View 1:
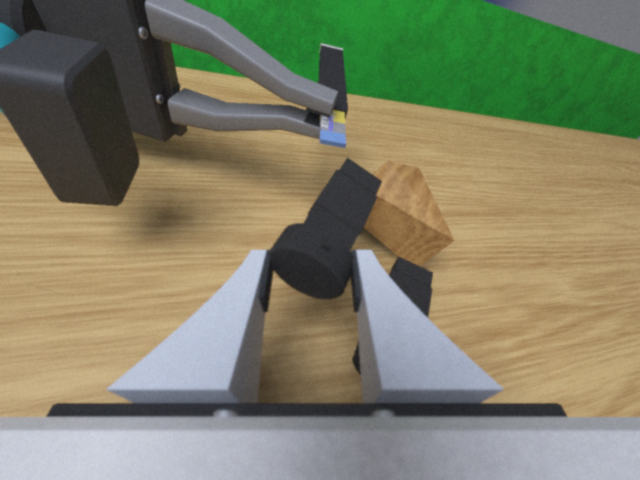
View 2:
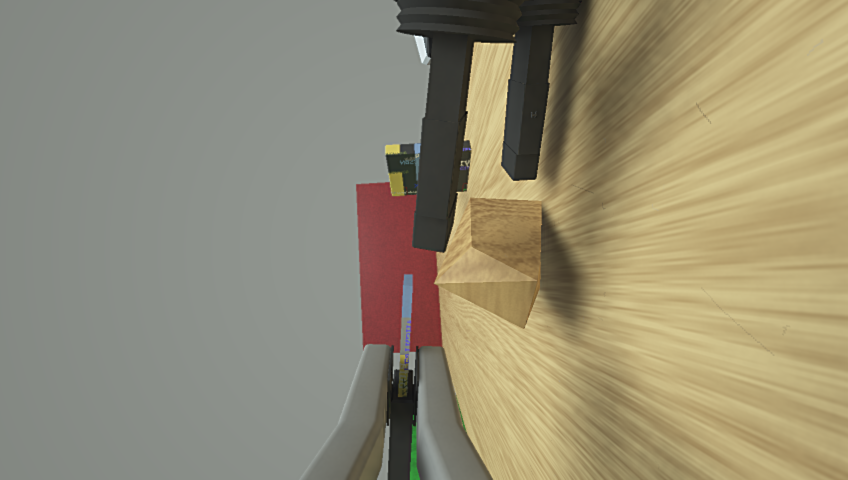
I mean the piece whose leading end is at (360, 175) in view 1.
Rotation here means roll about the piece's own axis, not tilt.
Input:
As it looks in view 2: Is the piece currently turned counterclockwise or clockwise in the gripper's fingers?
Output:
Clockwise
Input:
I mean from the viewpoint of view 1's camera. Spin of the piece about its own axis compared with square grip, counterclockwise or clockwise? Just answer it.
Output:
Clockwise
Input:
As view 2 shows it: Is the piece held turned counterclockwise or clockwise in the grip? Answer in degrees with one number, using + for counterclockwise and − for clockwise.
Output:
-24
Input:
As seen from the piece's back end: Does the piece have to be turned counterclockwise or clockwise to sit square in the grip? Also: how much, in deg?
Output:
24° counterclockwise
